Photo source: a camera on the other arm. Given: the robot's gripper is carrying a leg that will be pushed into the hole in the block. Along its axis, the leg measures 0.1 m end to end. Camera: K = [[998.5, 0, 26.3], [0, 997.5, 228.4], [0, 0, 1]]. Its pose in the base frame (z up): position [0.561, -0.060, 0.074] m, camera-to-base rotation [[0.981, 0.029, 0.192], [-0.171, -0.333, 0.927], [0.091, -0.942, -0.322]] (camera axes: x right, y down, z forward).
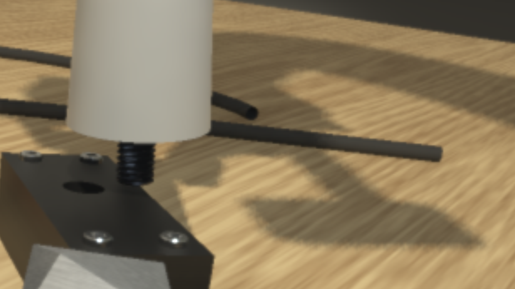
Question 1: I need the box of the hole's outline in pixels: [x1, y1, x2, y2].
[62, 181, 104, 193]
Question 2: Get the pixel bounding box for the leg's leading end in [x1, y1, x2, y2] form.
[115, 175, 153, 186]
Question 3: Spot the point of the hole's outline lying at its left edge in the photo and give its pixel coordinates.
(62, 184)
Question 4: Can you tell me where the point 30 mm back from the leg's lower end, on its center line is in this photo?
(142, 32)
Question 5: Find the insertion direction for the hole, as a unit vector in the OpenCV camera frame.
[-0.09, 0.94, 0.32]
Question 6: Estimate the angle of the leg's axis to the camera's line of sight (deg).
73°
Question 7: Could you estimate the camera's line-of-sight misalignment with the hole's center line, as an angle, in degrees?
74°
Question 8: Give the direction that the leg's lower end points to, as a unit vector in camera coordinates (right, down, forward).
[-0.01, 0.94, 0.34]
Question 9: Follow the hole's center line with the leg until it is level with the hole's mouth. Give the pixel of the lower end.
(133, 187)
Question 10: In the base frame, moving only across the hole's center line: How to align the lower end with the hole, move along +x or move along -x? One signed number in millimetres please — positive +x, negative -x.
-10.8
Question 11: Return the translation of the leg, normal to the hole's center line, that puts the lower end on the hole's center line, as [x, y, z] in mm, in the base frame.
[-10.8, -1.1, 0.0]
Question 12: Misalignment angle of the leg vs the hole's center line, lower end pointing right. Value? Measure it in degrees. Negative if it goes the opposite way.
4
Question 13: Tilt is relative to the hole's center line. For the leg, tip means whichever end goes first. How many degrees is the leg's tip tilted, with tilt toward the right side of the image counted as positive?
4°
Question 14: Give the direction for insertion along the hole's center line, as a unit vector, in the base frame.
[0.00, 0.00, -1.00]
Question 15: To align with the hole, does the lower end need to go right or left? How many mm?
Left, 10.1 mm
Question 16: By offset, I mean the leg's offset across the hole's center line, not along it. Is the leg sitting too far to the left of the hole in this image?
No
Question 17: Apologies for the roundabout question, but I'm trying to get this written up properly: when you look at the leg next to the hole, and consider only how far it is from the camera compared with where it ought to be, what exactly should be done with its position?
Move it closer to the camera
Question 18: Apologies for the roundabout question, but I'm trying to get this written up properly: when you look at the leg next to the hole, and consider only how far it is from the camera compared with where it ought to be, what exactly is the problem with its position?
It's too far from the camera
